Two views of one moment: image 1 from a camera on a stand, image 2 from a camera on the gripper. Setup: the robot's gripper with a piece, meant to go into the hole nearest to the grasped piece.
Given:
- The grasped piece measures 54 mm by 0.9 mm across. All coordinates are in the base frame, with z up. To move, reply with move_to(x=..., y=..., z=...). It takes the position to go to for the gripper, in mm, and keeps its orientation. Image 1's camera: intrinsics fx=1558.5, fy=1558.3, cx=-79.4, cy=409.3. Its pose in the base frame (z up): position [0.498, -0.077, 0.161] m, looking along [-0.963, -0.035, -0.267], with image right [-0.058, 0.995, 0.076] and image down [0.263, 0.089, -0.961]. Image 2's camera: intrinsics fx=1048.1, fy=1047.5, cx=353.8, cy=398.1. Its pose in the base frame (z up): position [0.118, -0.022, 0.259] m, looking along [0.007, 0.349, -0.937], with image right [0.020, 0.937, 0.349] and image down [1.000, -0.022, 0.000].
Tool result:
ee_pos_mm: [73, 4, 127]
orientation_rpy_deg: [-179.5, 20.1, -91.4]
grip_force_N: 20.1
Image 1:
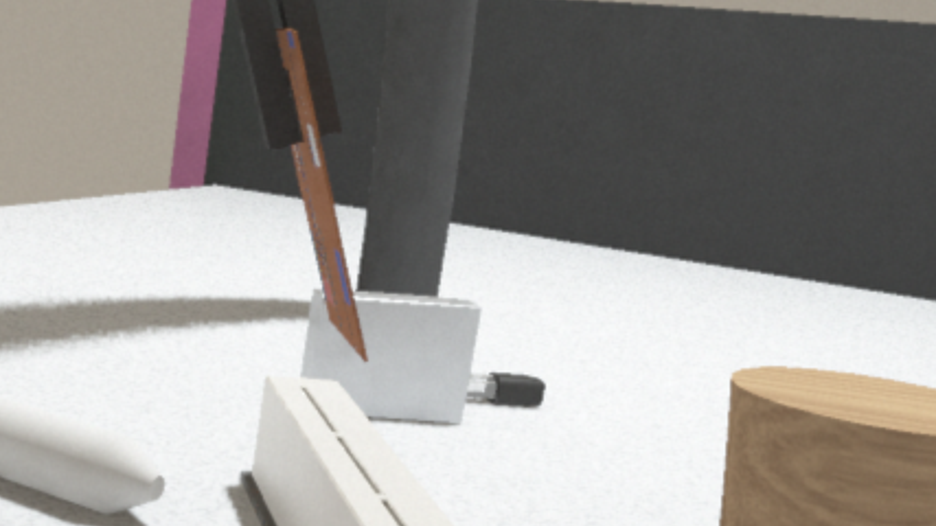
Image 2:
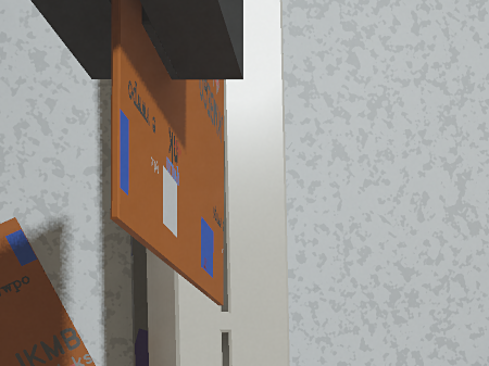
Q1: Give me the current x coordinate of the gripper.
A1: 73 mm
